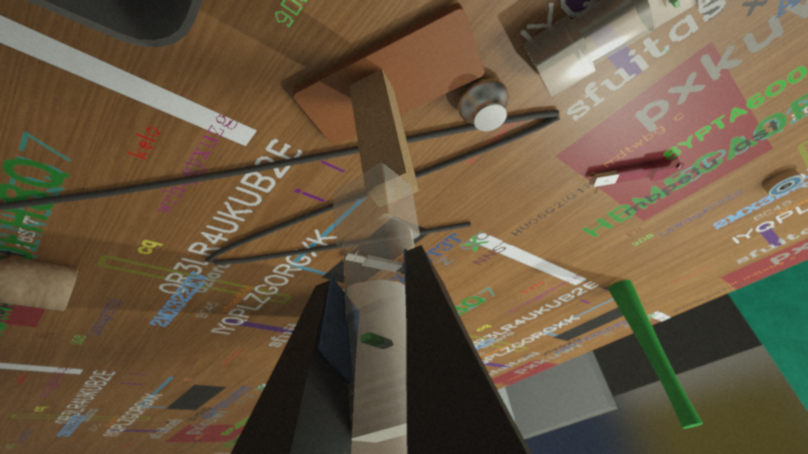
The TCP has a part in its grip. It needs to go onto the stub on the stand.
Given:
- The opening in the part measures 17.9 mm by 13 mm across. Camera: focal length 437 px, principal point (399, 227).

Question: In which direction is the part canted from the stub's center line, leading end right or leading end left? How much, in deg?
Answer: Right, 3 degrees
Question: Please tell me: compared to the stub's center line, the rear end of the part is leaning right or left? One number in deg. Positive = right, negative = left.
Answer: -3
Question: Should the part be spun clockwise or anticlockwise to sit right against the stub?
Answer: clockwise
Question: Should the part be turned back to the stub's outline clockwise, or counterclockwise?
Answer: clockwise
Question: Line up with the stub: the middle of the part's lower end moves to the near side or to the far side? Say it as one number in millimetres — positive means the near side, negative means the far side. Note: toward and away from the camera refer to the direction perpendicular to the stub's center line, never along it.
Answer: -7.0
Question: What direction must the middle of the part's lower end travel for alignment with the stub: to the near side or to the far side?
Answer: Far side
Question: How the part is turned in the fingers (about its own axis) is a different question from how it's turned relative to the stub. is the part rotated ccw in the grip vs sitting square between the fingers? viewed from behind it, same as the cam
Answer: yes
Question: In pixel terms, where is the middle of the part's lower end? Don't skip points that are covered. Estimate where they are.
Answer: (372, 189)
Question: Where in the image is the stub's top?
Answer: (392, 190)
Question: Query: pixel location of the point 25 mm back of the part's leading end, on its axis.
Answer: (378, 249)
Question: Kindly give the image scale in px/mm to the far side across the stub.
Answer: 1.8
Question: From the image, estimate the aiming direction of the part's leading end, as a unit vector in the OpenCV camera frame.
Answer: [-0.11, -0.81, 0.57]
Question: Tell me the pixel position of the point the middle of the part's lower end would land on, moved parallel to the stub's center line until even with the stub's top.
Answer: (371, 181)
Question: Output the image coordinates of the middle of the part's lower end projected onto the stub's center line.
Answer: (394, 198)
